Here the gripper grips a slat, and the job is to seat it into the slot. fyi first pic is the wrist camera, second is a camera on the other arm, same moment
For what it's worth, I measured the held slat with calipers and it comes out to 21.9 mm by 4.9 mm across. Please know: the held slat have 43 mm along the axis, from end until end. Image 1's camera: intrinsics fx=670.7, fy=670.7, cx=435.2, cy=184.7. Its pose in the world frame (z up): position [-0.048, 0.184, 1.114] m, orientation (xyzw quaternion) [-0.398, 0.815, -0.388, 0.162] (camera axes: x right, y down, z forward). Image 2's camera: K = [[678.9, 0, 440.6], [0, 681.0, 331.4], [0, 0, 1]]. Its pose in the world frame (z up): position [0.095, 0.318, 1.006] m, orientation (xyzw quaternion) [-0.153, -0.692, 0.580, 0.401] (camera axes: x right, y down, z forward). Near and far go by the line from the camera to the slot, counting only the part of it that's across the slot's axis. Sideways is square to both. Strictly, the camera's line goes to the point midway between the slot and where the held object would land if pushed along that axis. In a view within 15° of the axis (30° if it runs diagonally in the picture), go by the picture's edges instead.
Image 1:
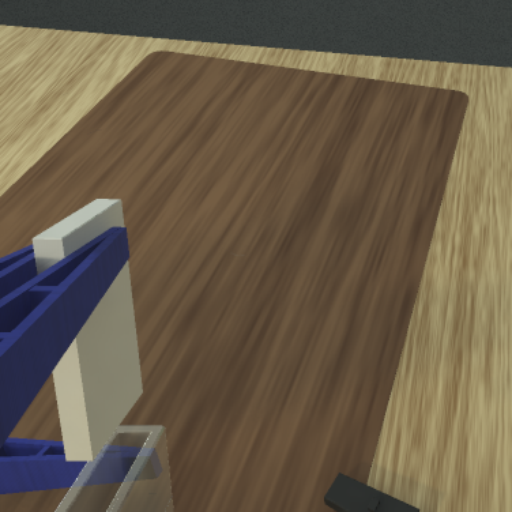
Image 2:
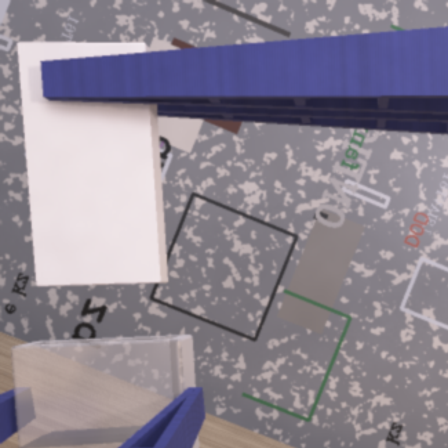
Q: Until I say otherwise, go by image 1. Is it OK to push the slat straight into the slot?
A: No. Roll the slat 3 degrees anticlockwise, as seen from its tail end. Then slide it straight in.

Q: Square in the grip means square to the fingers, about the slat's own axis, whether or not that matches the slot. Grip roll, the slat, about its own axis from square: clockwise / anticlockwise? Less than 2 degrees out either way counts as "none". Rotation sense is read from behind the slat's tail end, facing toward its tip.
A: none
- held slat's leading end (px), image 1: (107, 424)
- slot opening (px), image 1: (111, 468)
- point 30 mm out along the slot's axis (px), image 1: (94, 335)
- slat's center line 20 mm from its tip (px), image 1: (95, 333)
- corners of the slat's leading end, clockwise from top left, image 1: (120, 392), (143, 393), (93, 462), (66, 461)
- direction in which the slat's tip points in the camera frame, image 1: [-0.02, 0.96, 0.28]
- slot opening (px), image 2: (106, 340)
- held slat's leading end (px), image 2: (104, 284)
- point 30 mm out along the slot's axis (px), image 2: (95, 178)
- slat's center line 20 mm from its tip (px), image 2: (96, 176)
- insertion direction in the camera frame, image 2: [0.03, 1.00, 0.08]
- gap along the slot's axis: 10.5 mm
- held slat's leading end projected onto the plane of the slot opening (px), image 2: (108, 340)
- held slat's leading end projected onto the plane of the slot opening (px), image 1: (113, 469)
